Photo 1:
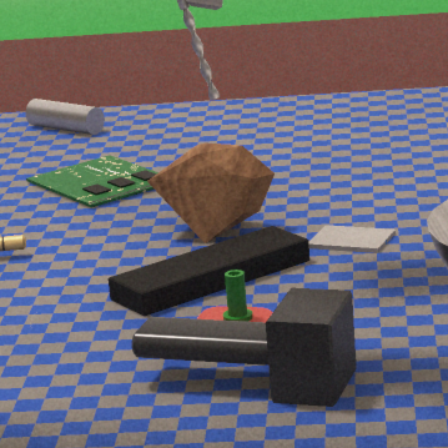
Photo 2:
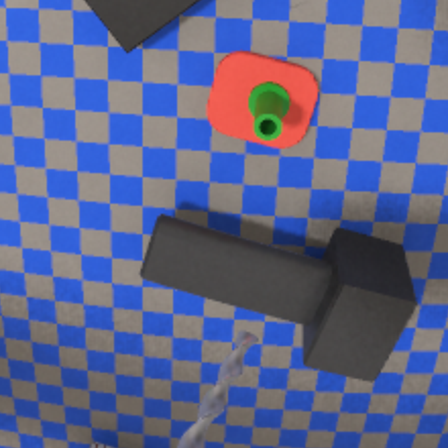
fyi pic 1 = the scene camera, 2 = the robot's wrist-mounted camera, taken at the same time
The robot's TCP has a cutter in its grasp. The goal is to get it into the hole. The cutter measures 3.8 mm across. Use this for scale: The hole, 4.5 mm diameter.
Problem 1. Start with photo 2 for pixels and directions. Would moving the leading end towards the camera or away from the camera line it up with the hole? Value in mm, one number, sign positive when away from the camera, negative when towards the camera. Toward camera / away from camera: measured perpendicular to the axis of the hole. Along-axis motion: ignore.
-9.6

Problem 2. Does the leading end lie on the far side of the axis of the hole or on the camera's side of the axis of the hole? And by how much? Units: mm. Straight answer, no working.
9.6 mm to the far side

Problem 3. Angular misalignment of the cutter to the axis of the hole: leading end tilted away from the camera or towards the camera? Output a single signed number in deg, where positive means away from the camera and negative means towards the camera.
1

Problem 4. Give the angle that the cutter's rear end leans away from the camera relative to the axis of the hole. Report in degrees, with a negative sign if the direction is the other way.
-1

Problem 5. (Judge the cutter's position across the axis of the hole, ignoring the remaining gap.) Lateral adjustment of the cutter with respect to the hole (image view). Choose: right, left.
Right

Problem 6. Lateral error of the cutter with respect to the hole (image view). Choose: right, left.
Left

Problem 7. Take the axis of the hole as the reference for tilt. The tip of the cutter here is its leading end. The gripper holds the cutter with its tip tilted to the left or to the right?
The tip is tilted to the right.

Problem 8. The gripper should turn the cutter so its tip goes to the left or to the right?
So the tip goes to the left.
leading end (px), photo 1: (214, 98)
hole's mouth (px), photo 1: (234, 273)
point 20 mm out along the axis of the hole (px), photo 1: (230, 223)
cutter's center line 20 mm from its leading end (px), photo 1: (197, 45)
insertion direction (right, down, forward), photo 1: [0.08, 0.94, 0.35]
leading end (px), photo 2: (248, 336)
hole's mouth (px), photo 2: (267, 127)
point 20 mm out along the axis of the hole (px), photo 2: (266, 161)
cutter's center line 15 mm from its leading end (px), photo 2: (221, 389)
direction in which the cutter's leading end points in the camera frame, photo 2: [0.37, -0.26, 0.89]
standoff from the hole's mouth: 71.0 mm
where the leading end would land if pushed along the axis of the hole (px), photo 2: (261, 161)
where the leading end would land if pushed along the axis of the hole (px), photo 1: (230, 282)

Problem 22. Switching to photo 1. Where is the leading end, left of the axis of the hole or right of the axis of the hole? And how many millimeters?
1.8 mm left

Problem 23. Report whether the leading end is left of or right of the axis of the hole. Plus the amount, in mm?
1.8 mm left

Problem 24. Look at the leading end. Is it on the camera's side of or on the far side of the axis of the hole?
camera's side

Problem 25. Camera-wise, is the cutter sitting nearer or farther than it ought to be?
nearer
